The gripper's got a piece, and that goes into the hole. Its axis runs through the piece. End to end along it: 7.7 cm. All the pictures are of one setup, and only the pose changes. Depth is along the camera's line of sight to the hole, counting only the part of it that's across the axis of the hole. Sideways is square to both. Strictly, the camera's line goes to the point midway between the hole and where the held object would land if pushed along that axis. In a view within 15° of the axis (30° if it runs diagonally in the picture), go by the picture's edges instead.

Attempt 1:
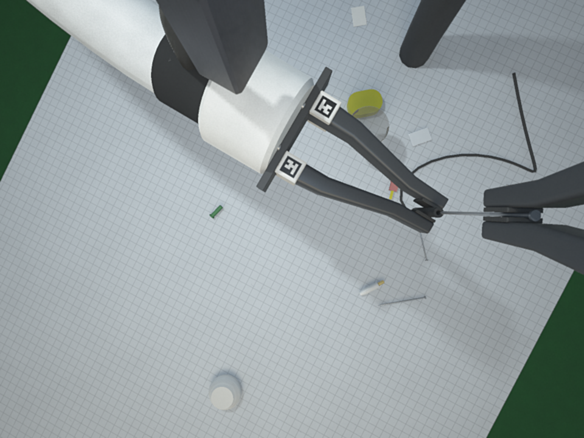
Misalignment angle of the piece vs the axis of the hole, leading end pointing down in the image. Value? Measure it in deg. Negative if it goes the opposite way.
0
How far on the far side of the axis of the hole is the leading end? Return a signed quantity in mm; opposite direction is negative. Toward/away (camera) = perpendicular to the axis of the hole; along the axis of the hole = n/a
0
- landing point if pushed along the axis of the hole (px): (438, 212)

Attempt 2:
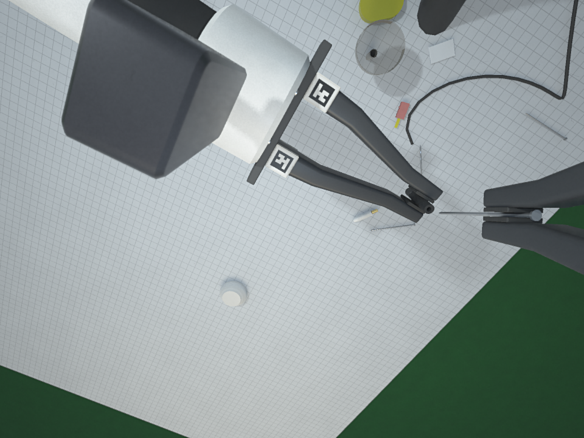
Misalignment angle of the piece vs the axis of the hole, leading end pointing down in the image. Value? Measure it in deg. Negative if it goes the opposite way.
19
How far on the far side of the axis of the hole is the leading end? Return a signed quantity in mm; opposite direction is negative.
4
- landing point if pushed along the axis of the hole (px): (435, 210)
